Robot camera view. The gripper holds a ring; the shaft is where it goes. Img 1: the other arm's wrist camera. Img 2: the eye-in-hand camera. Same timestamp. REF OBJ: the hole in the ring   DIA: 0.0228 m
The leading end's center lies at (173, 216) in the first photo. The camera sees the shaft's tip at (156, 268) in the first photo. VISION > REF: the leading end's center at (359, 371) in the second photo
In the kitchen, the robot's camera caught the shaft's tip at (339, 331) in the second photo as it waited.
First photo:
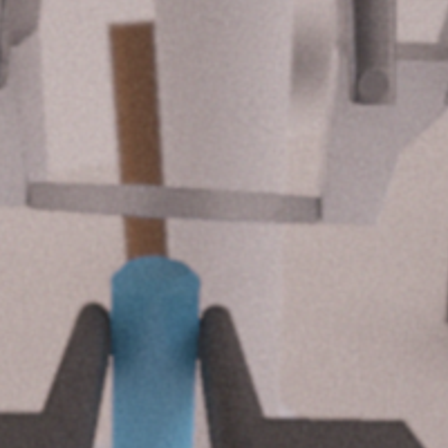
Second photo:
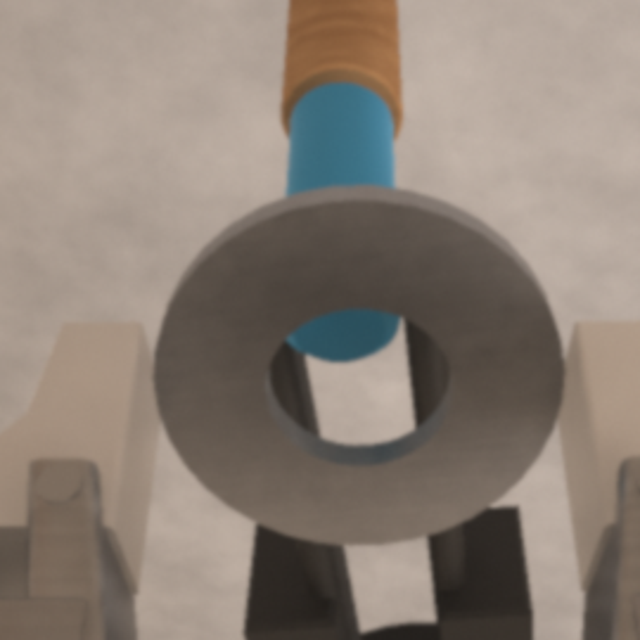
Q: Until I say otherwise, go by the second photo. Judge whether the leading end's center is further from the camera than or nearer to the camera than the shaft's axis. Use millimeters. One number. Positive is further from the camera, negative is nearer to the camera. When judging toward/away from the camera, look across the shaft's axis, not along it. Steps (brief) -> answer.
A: The second photo: leading end at (359, 371), shaft at (339, 331)
The first photo: leading end at (173, 216), shaft at (156, 268)
Let g be the gap along the axis, d the offset away from the second photo's camera, and s the offset to the right in the second photo
s ≈ 2.7 mm
In the second photo it looks 5.0 mm out along the axis: 0.72 g + 0.69 d - 0.01 s = 5.0
In the first photo it looks 9.0 mm out along the axis: 0.94 g - 0.34 d - 0.04 s = 9.0
Solving: g = 8.9 mm, d = -2.1 mm
Final answer: -2.1
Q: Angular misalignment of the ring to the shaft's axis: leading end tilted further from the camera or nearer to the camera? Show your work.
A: Leading end at (359, 371)
10 mm back along its center line: (359, 417)
If it were straight, that would be at (359, 434)
The difference has a component of 14.5 px nearer to the camera
At about 5.32 px/mm, that's 14.5 / 5.32 = 2.7 mm
Its rear end leans asin(2.7 / 10) = 16° that way, so its leading end points further from the camera
Final answer: further
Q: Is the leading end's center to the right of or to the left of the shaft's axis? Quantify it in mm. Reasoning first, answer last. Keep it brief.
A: Leading end at (359, 371), shaft at (339, 331)
Gap along the axis ≈ 8.9 mm
Pushed straight on, it lands at (359, 320)
Its miss has a component of 20.4 px to the right
Scale that way ≈ 7.63 px/mm
Offset = 20.4 / 7.63 = 2.7 mm
Final answer: right, 2.7 mm
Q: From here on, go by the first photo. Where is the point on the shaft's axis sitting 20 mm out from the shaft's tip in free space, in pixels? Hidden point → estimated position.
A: (158, 155)
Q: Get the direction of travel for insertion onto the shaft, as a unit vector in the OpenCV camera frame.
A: [-0.02, 0.91, 0.42]
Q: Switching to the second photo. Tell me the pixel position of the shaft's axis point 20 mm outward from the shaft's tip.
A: (337, 451)
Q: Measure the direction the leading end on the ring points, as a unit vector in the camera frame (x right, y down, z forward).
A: [-0.02, -0.56, 0.83]
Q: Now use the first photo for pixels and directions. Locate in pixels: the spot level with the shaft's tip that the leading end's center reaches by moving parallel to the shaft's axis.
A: (172, 265)
